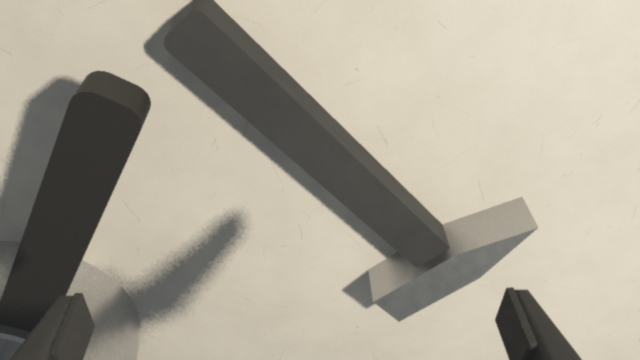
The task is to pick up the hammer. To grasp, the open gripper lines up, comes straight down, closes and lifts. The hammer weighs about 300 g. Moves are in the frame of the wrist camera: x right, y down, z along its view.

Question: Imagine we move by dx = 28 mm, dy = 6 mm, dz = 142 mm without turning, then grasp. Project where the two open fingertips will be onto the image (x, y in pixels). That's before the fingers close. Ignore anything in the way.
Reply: (267, 251) and (459, 249)

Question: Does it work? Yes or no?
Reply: No
